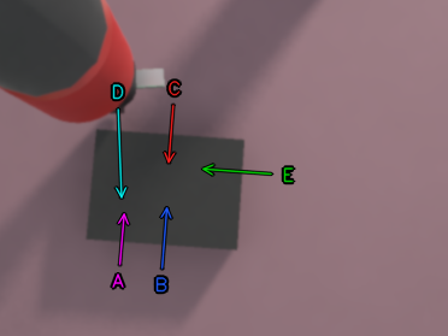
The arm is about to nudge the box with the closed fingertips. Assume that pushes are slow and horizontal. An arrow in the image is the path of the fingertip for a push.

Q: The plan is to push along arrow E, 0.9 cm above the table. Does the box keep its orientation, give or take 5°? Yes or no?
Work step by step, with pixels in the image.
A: The push goes from (271, 173) to (203, 169).
In the image, it goes mostly left.
The center of mass is at (167, 189).
The push's line passes above the center of mass.
Pushing left, above the center of mass, turns it counterclockwise.
Answer: No
